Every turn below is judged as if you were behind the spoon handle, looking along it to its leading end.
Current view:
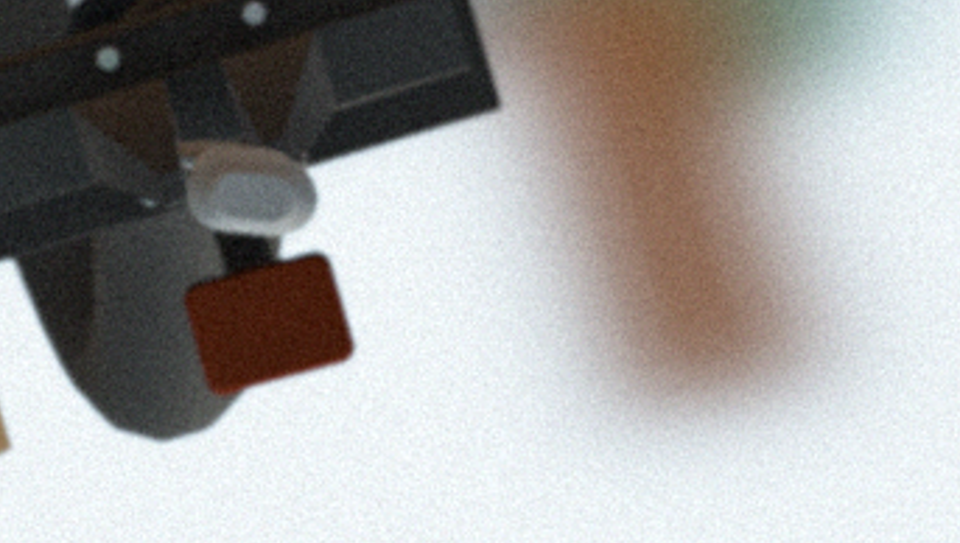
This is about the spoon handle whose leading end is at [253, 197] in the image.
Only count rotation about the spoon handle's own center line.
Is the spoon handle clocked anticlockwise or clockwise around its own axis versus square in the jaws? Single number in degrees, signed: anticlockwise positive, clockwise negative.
22.7

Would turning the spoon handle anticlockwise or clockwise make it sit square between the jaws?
clockwise
